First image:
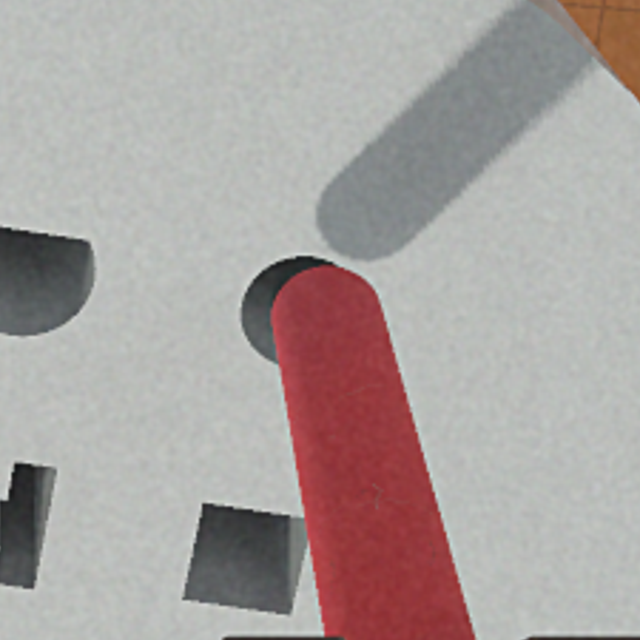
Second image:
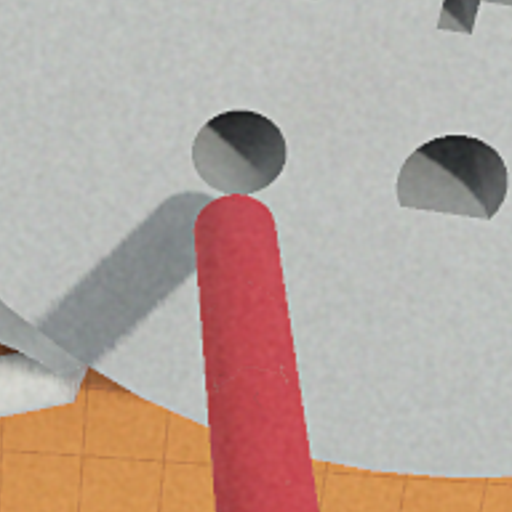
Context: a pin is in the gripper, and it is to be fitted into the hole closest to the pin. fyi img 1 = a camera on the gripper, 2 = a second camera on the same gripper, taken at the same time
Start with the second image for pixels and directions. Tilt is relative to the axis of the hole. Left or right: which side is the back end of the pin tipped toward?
Right
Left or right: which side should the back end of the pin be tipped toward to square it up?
Left
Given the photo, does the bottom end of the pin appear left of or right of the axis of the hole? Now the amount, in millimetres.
0.6 mm left
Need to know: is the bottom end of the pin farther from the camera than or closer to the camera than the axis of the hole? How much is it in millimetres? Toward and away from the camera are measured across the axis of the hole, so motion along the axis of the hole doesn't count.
2.7 mm farther
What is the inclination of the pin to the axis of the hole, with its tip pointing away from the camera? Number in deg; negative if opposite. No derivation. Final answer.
0
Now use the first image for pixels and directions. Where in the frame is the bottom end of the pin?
(326,316)
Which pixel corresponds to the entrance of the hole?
(302,312)
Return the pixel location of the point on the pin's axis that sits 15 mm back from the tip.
(361,470)
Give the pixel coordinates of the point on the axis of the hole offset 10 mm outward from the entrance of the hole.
(326,402)
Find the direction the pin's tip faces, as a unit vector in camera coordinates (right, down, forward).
[0.03, -0.28, 0.96]
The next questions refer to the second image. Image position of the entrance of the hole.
(239,153)
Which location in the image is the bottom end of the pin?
(234,230)
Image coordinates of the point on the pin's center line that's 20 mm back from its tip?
(253,391)
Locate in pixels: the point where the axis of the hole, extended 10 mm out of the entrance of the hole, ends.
(243,221)
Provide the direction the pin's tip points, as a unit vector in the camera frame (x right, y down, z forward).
[-0.03, -0.53, 0.85]
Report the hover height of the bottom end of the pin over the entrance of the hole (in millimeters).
6.2
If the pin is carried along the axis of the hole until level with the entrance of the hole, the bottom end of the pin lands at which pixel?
(232,188)
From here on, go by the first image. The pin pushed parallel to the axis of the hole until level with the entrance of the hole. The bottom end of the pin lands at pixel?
(311,265)
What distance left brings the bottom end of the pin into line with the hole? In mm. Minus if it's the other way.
1.2
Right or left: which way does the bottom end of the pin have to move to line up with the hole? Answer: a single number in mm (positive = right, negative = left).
-1.2
